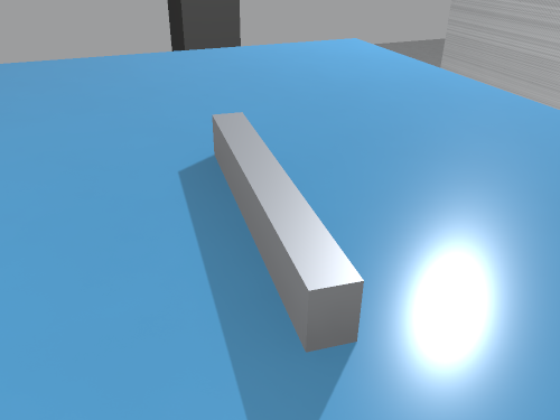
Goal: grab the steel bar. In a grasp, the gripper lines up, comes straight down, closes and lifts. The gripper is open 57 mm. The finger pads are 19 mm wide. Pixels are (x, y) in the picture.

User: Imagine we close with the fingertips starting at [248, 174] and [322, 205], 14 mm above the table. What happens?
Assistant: A finger hits the steel bar on the way in.
